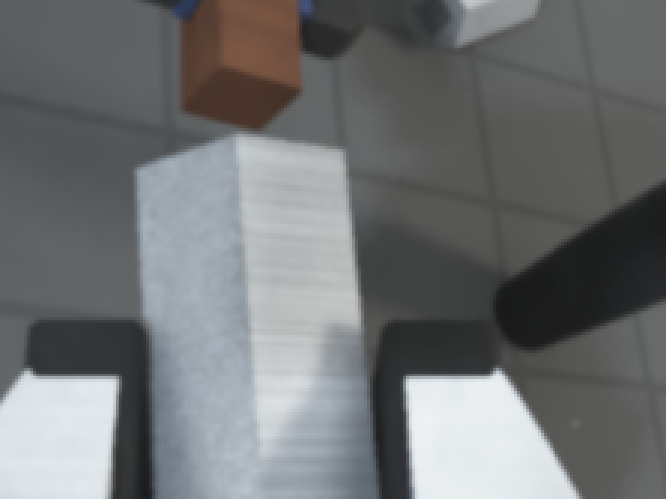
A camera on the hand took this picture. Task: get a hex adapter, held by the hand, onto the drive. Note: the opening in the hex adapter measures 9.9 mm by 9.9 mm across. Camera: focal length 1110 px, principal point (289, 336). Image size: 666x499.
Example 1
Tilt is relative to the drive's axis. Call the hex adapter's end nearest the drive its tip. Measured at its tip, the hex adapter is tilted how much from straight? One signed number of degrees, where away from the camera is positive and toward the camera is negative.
-6°
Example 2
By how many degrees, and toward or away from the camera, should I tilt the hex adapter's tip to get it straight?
6 degrees, away from the camera.
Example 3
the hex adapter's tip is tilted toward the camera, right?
yes
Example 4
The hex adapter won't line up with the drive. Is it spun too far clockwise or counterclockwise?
It's spun 3° too far counterclockwise.
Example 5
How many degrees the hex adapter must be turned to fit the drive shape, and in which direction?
3° clockwise
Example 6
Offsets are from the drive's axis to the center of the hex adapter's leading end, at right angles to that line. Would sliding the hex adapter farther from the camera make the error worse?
No
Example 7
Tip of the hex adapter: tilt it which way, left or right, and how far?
3° to the right
